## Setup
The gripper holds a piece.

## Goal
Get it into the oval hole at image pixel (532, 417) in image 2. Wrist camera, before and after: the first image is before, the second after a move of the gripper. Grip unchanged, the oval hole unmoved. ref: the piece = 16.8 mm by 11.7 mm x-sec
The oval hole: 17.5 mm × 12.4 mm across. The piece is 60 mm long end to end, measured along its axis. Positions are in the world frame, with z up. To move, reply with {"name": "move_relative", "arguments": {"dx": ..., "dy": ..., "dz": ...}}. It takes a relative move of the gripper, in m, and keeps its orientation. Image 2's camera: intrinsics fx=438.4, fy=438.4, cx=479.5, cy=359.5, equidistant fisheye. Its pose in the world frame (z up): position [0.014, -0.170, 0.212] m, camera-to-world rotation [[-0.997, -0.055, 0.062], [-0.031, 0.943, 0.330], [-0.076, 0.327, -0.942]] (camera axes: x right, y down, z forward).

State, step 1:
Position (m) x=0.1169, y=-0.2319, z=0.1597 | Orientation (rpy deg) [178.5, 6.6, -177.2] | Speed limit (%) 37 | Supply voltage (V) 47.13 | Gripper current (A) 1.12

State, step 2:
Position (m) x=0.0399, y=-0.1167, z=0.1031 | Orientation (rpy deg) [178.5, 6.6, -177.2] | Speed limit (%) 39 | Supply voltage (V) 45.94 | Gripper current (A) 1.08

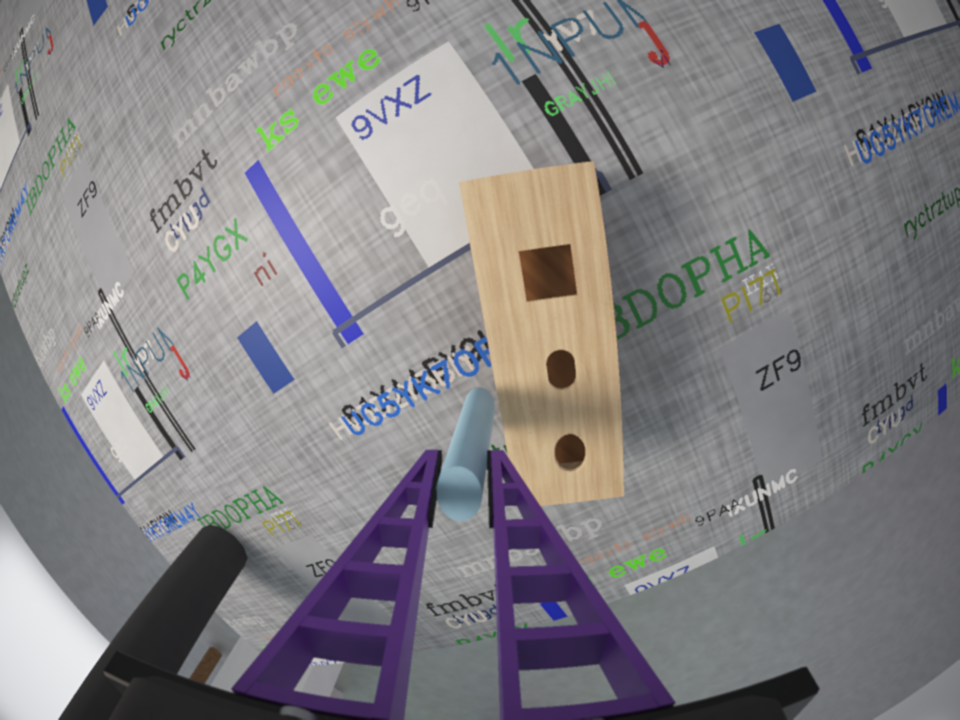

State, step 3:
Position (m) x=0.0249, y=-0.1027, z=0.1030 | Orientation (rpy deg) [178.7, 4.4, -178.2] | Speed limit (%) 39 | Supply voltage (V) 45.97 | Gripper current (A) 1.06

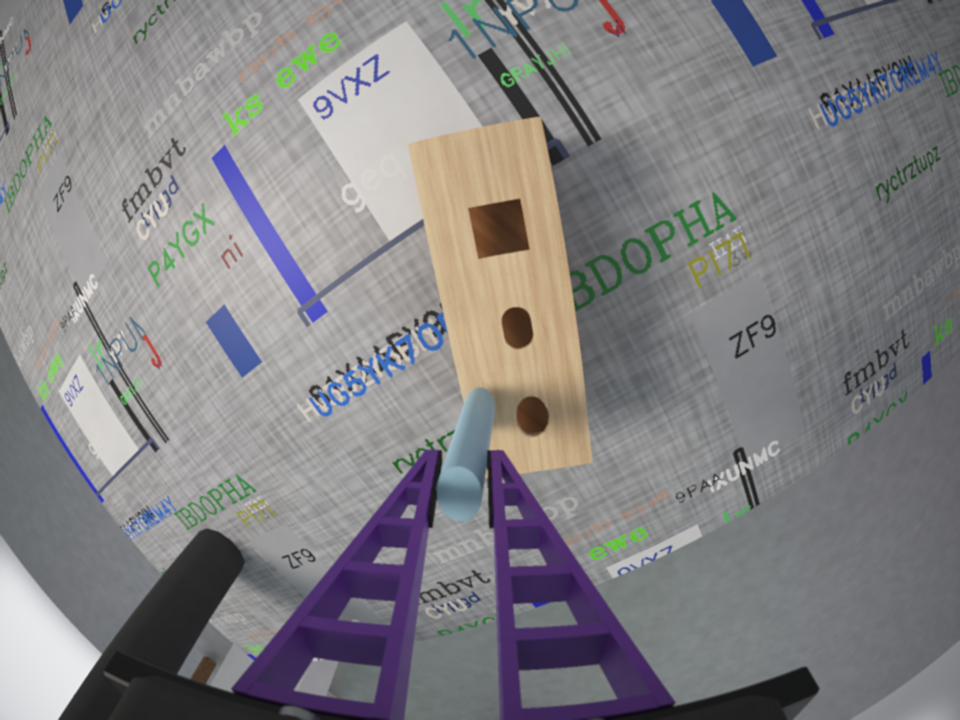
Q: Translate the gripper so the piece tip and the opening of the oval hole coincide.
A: {"name": "move_relative", "arguments": {"dx": -0.0203, "dy": 0.0030, "dz": -0.0007}}
